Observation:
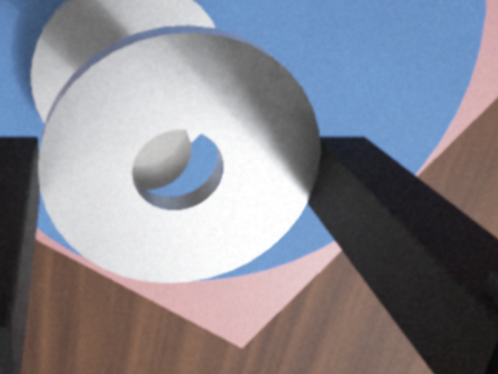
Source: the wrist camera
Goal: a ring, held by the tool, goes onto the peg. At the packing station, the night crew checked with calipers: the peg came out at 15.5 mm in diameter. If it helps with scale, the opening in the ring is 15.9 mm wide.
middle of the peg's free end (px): (148, 152)
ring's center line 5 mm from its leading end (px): (177, 171)
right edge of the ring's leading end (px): (307, 116)
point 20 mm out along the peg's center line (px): (164, 209)
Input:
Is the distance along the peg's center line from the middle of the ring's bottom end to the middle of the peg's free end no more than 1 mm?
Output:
yes
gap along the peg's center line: 0.6 mm
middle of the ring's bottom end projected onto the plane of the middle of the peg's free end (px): (172, 156)
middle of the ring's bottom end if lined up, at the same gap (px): (148, 153)
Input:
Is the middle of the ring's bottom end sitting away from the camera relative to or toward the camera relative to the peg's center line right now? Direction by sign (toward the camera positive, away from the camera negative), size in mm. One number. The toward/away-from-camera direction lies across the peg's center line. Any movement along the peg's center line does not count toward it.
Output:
-2.3
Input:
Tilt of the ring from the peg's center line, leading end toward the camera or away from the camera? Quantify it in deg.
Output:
toward, 1°
